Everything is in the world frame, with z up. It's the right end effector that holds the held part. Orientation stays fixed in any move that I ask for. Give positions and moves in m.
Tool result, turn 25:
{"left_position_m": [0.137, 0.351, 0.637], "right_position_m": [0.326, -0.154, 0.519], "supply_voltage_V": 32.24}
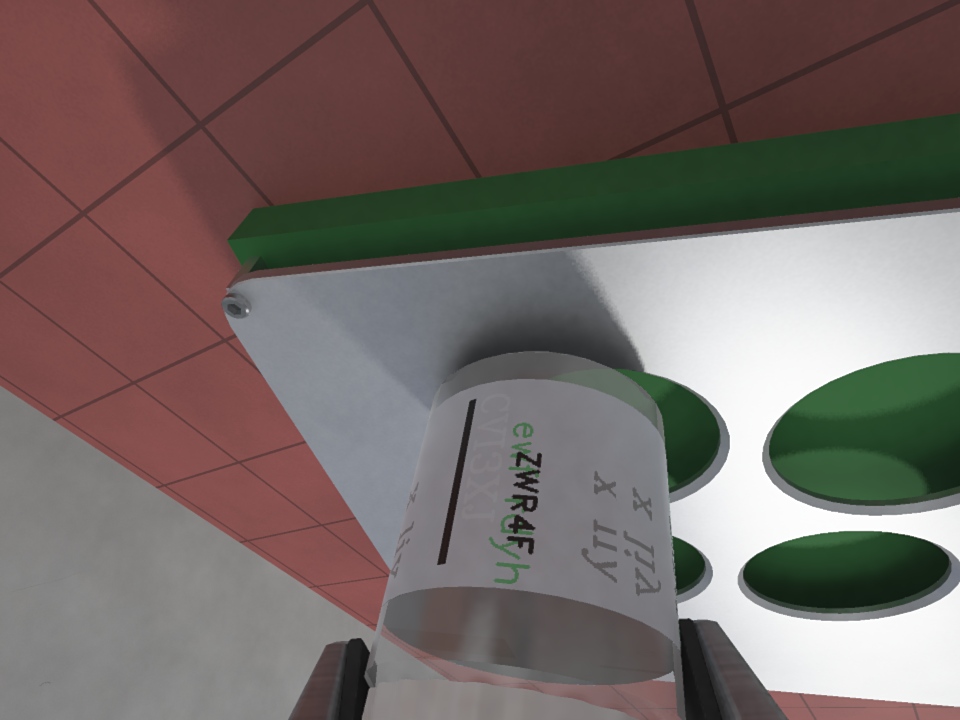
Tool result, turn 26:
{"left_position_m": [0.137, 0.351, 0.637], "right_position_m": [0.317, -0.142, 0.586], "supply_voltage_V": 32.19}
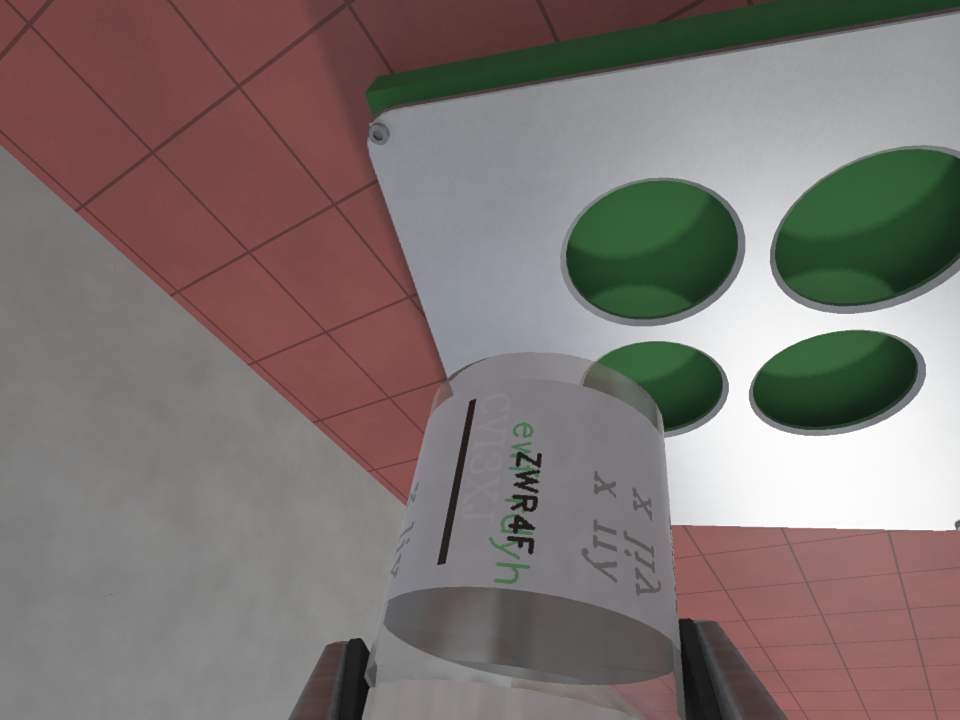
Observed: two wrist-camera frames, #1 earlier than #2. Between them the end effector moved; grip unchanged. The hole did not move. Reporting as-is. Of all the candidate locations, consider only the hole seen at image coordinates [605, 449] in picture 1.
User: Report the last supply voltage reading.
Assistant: 32.19 V
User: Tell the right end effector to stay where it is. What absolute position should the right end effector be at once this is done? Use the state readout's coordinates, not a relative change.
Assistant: [0.317, -0.142, 0.586]
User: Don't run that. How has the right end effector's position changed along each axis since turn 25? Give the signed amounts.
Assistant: [-0.009, 0.012, 0.067]
